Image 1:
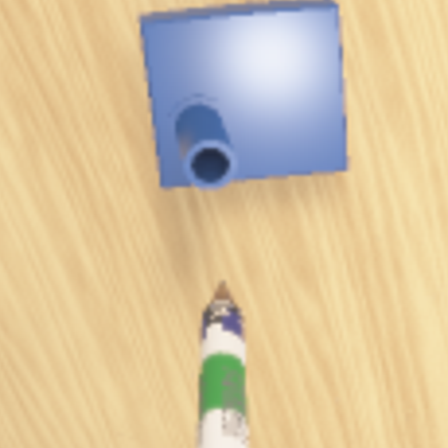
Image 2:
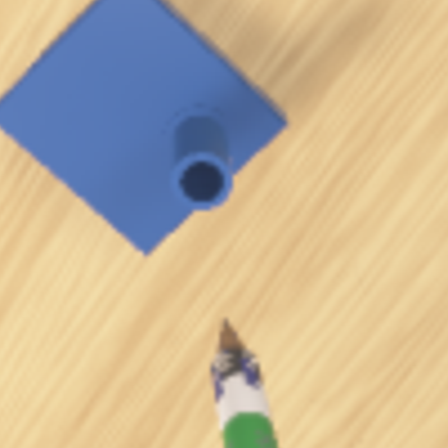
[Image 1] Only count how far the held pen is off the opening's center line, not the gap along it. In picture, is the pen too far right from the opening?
No
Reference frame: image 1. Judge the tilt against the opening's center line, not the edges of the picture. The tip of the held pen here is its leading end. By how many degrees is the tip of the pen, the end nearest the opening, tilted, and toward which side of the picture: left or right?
5° to the right
